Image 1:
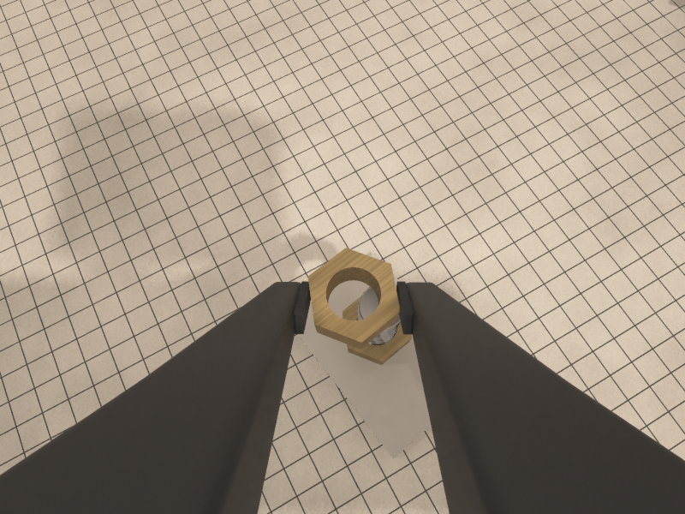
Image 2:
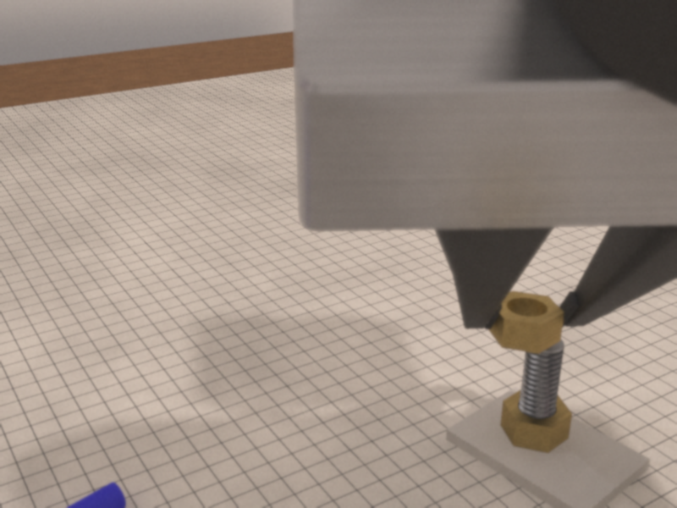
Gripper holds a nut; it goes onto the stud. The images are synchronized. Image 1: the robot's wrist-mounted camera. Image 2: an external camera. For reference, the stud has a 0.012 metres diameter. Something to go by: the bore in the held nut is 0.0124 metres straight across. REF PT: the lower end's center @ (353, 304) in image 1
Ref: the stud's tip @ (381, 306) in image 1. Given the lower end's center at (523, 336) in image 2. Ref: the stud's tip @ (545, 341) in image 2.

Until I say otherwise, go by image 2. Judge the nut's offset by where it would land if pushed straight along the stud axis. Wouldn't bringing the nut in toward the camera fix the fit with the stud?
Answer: No
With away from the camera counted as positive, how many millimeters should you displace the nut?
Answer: 2 mm
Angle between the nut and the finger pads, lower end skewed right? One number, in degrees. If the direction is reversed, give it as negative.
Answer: 0
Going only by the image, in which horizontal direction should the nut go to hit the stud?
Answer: Rightward
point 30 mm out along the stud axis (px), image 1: (391, 272)
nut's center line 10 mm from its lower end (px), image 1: (353, 293)
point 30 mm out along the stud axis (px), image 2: (556, 254)
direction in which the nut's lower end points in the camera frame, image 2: [-0.01, 0.91, 0.41]
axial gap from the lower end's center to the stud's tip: 2 mm
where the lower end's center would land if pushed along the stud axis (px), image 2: (523, 341)
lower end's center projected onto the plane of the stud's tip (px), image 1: (353, 306)
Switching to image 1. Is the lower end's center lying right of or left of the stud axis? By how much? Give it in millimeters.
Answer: left, 7 mm
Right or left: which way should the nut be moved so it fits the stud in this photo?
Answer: right
